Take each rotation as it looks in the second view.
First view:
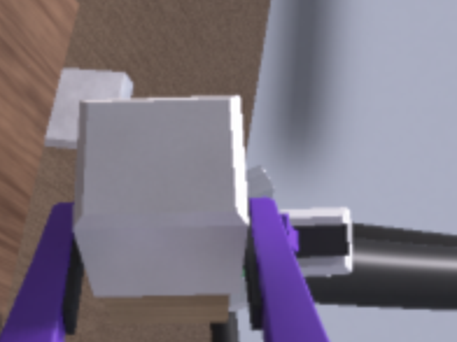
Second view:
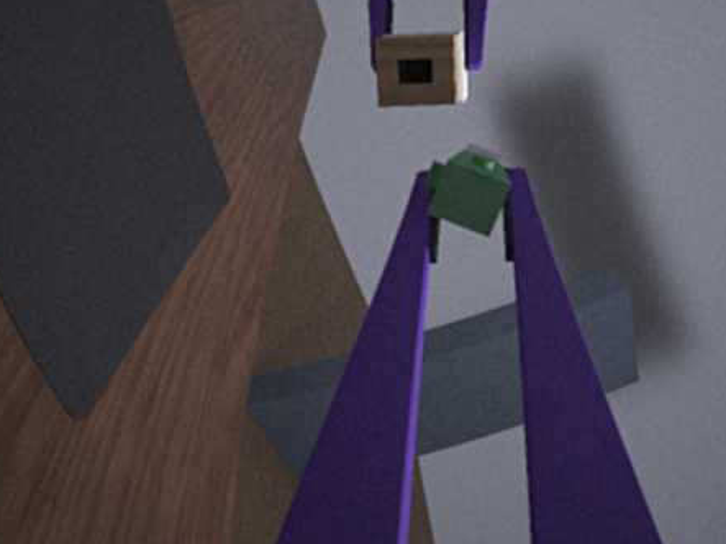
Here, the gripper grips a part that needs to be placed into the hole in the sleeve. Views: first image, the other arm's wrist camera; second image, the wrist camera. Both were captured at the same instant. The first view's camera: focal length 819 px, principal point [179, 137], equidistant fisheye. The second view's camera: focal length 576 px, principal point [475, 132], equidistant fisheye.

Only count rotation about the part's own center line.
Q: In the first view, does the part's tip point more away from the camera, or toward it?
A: Toward
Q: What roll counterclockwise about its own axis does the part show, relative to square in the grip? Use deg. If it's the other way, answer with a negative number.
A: -23
